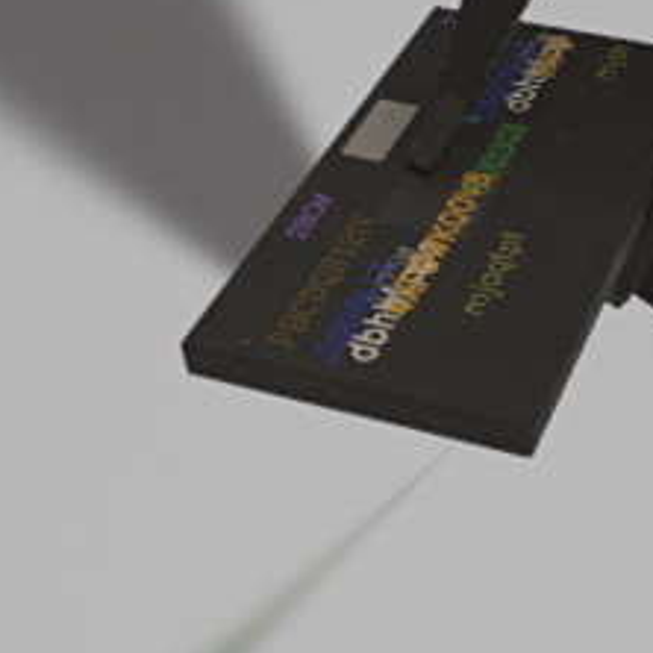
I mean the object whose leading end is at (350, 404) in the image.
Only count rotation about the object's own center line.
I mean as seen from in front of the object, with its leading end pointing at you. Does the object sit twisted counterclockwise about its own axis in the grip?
yes

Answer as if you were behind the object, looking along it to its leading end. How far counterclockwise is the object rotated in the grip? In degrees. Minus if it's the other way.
-25

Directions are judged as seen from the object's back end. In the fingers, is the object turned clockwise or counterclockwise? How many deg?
clockwise, 25°

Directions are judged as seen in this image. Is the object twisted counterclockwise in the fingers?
yes
